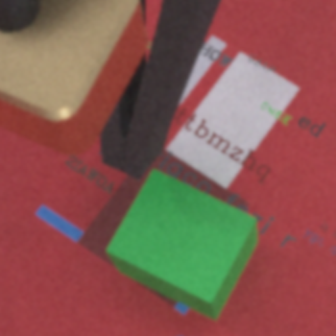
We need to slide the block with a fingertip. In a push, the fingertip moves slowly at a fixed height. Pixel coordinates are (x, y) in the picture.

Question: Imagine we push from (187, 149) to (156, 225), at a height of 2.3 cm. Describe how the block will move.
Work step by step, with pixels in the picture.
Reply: In the picture, it goes mostly down.
The center of mass is at (185, 246). Projected to the push's height, it's at (184, 242).
The push's line passes left of the center of mass.
Pushing down, left of the center of mass, turns it counterclockwise.
Answer: It slides, and turns counterclockwise by about 30° (seen from above).
